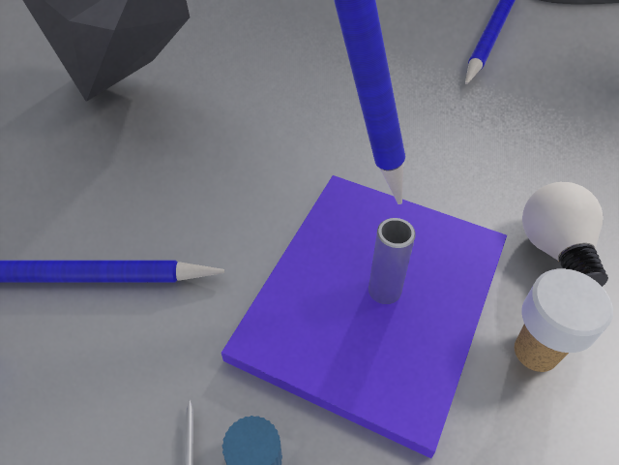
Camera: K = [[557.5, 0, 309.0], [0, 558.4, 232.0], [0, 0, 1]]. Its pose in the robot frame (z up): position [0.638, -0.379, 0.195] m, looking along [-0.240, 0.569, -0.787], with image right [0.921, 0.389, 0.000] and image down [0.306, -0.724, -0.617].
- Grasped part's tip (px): [399, 202]
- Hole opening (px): [396, 231]
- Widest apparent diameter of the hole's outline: 30 px
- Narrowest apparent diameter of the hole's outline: 23 px
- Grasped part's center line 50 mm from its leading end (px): [364, 45]
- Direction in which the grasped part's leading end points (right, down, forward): [0.27, 0.60, 0.75]
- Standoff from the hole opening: 12.4 mm
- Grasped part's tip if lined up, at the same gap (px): [402, 203]
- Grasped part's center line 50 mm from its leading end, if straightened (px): [431, 38]
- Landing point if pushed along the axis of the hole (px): [394, 230]
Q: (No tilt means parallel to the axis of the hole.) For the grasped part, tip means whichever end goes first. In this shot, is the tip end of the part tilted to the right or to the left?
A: It's tilted to the right.
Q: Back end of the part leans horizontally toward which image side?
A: Left
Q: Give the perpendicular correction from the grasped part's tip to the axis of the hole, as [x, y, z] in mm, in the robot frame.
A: [0.6, -0.1, 0.0]
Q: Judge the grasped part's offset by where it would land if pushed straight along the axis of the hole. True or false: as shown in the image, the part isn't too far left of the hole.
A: False
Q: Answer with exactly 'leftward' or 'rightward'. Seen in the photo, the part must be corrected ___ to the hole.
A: rightward
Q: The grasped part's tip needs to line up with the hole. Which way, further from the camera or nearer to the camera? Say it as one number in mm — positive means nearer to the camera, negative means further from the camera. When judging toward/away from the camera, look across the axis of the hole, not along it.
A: 0.2
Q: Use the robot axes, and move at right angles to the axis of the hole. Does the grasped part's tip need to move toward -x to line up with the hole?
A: No
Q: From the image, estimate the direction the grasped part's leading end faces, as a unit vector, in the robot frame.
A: [0.25, 0.09, -0.96]
